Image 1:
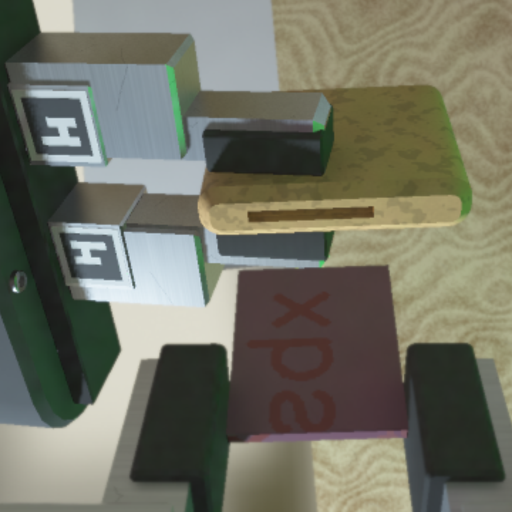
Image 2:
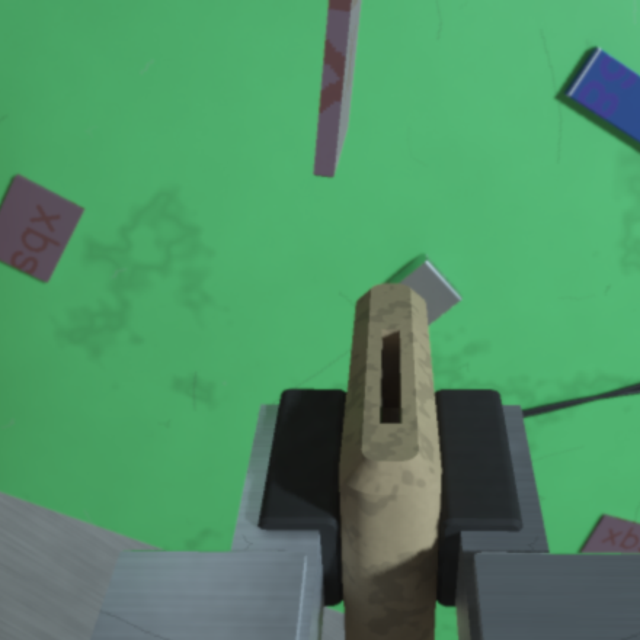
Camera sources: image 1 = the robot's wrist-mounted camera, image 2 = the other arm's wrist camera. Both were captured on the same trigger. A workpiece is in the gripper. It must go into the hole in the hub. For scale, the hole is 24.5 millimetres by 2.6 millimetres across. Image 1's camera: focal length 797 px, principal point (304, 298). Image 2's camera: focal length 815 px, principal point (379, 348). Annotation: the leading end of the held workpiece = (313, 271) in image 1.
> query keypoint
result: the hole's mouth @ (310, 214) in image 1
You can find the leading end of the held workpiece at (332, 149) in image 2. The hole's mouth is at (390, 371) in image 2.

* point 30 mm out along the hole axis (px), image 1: (310, 311)
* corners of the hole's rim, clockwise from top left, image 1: (247, 211), (374, 206), (374, 217), (248, 222)
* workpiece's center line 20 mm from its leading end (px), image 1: (315, 367)
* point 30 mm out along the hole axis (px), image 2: (391, 131)
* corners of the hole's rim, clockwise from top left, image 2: (381, 329), (400, 329), (402, 423), (379, 423)
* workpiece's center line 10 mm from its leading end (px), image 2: (341, 55)
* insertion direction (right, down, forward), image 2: [0.00, 0.89, 0.46]
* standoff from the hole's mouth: 28 mm
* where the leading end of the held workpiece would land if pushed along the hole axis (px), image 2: (338, 368)
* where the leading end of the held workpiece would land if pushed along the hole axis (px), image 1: (313, 184)
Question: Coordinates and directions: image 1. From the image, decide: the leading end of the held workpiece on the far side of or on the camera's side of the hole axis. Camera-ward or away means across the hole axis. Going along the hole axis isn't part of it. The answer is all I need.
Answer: camera's side
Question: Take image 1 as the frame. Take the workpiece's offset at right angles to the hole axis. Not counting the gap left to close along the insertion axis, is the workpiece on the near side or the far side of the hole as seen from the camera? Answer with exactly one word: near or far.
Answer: near
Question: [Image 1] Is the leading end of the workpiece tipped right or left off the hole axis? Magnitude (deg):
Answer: 1° left
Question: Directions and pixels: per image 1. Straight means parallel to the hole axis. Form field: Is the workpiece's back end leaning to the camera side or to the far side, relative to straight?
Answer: The back end leans 7° to the far side.
